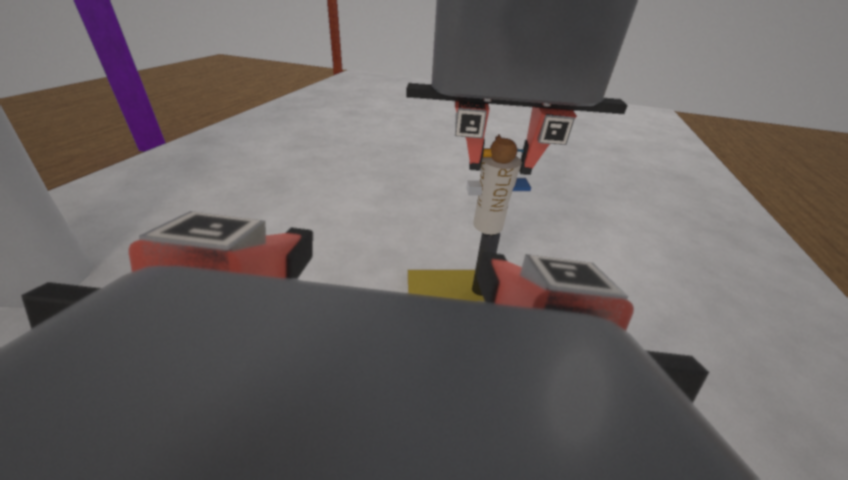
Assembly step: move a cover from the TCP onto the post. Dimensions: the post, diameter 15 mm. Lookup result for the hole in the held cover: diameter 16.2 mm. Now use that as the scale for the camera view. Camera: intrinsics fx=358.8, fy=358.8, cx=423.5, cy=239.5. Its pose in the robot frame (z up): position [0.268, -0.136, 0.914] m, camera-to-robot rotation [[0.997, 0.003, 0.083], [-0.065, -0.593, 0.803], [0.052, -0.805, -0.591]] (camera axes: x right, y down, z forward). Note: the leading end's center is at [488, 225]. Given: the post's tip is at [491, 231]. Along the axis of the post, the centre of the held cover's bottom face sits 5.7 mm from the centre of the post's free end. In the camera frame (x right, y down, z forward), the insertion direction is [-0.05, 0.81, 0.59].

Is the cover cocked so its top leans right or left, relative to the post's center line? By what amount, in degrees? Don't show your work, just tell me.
right, 1°

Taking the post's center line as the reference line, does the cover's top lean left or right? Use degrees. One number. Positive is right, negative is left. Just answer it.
1

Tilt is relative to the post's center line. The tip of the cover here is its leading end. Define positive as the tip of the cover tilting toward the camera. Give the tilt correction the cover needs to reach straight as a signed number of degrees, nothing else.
3

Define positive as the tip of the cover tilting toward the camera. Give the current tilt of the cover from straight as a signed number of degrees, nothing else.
-3

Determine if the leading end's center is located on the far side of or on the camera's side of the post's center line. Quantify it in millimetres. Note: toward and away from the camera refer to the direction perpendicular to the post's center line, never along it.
camera's side, 1.1 mm

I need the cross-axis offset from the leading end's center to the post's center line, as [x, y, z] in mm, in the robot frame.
[3.6, -0.1, 0.0]

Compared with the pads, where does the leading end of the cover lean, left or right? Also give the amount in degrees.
0°

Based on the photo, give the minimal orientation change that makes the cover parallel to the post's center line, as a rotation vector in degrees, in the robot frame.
[-3, 0, 0]

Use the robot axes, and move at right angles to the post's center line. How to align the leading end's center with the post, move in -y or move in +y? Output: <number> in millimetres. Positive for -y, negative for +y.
0.1
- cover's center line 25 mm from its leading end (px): [493, 198]
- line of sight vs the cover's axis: 54°
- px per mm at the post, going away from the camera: 0.7
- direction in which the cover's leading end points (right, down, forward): [-0.05, 0.77, 0.63]
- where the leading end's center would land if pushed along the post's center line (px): [487, 231]
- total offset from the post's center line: 3.6 mm
